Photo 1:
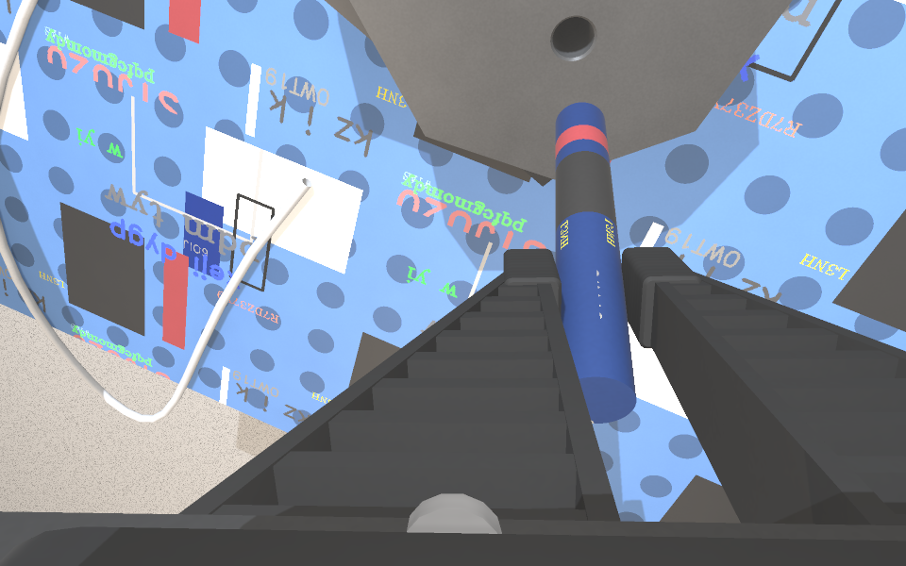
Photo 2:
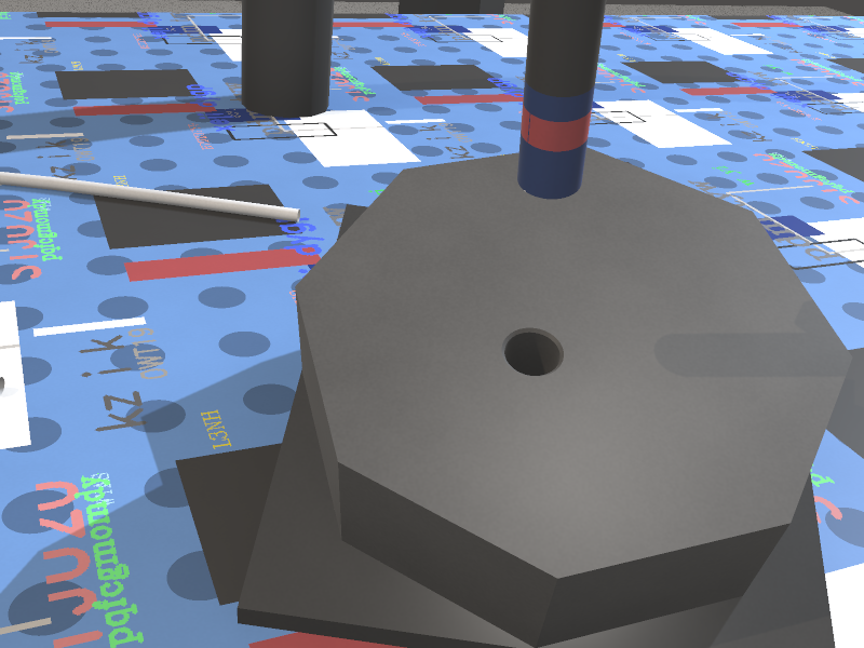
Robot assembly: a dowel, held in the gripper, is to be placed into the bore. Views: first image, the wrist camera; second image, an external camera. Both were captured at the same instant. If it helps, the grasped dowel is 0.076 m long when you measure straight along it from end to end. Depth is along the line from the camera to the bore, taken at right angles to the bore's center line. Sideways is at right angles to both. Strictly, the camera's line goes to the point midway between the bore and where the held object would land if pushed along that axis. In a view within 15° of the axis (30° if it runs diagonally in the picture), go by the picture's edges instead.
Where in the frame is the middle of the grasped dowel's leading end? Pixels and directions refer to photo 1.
(580, 124)
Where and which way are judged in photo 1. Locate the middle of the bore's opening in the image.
(573, 38)
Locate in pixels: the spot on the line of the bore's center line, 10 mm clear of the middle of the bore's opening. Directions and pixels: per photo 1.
(577, 55)
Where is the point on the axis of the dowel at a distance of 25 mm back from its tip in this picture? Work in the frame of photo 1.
(583, 189)
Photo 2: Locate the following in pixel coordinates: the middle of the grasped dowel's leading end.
(549, 179)
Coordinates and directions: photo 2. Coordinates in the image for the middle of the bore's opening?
(532, 351)
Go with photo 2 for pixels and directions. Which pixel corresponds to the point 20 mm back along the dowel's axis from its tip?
(560, 77)
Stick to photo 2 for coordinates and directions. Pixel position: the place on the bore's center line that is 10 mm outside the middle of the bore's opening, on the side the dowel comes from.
(539, 320)
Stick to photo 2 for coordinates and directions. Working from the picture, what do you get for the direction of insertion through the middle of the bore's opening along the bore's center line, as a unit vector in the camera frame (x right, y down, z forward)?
[-0.05, 0.65, 0.76]
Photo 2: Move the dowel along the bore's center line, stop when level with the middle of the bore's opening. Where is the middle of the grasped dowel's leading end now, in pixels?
(520, 341)
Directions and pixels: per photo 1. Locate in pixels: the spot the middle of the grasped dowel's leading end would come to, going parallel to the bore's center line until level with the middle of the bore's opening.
(560, 40)
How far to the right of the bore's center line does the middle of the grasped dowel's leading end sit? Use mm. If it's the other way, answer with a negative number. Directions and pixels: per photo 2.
-2.9
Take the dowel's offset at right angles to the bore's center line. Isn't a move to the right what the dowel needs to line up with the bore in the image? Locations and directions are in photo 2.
Yes
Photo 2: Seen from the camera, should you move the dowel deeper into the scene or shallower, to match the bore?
Shallower
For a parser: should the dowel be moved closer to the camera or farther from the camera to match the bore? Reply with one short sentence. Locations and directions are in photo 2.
It should be moved closer to the camera.
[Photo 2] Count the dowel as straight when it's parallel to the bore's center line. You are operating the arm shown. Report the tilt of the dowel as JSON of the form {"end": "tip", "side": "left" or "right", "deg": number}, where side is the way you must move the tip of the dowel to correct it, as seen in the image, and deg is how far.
{"end": "tip", "side": "left", "deg": 3.5}
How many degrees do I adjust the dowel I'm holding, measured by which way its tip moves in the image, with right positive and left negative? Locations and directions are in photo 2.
-3.5°
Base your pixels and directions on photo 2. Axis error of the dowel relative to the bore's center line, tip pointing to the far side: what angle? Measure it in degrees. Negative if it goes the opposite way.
-4.1
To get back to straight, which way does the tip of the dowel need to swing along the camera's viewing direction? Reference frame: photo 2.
Away from the camera
